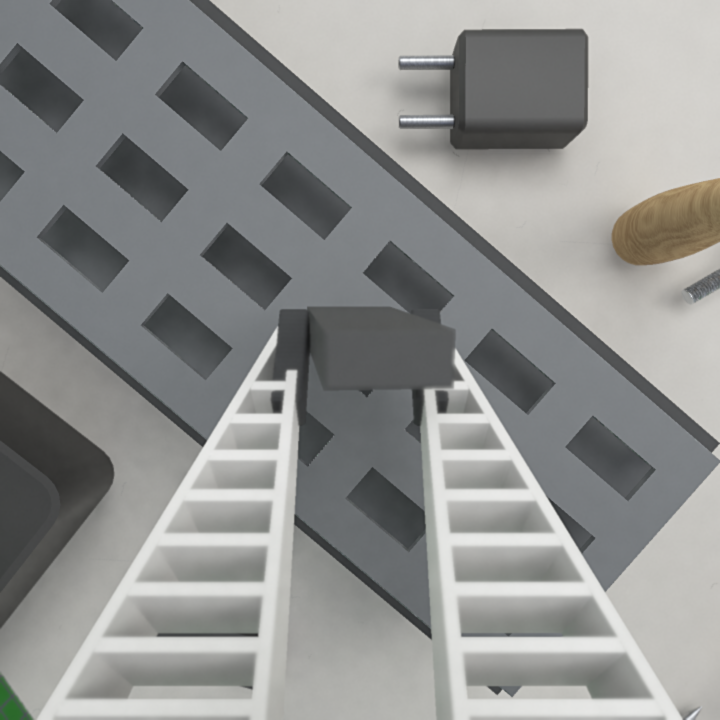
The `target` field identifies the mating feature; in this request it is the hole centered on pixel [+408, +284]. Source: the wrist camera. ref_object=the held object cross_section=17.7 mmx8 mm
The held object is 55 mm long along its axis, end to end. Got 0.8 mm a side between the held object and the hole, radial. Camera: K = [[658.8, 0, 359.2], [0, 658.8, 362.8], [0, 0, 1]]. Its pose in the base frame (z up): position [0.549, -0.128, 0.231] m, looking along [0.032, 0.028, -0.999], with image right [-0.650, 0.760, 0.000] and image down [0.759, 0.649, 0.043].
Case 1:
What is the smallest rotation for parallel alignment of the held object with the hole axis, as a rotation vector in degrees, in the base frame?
[9, 0, 0]
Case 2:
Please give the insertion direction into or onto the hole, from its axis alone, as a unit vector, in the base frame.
[0.00, 0.00, -1.00]
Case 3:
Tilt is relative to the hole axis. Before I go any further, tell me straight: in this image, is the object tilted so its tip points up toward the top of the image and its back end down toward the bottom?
Yes
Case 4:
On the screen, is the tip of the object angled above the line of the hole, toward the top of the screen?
Yes
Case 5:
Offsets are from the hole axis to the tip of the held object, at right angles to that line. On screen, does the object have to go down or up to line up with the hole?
Up
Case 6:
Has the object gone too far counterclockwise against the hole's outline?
Yes
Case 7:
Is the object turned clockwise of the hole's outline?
No.
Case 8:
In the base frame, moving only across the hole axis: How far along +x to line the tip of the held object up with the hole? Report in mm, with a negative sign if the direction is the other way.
-16
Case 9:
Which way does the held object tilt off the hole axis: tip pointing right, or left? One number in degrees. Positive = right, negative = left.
-6.9
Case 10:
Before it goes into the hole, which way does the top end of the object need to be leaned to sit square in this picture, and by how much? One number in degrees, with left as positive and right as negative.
6.9°
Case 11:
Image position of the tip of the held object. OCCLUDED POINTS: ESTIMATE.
[348, 324]
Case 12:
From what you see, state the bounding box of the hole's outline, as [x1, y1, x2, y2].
[362, 240, 454, 328]
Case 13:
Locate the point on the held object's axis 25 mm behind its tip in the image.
[362, 337]
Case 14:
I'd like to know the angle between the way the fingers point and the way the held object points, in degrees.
44.1
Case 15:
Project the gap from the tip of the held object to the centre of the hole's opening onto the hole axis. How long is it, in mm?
Can't tell exactly when looking along the axis: about 0 to 13 mm. A look from the side would help.
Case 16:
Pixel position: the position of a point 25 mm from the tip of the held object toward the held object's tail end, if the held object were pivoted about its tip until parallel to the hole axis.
[345, 322]
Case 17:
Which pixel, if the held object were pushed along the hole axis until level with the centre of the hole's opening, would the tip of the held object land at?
[348, 325]
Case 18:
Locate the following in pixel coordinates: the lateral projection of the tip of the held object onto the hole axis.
[411, 281]
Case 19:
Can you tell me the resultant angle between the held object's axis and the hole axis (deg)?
9.0
